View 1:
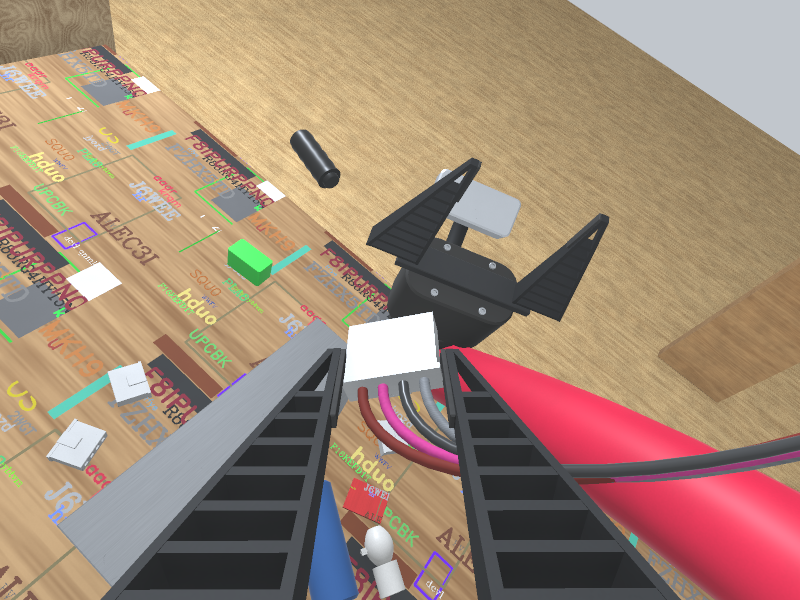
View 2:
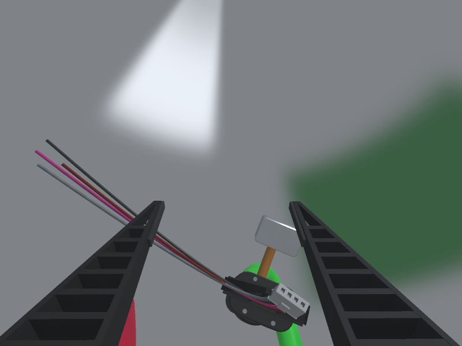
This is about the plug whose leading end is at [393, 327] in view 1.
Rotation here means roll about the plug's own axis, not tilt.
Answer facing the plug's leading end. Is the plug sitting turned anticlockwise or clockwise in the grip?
clockwise
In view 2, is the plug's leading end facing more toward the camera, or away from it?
toward
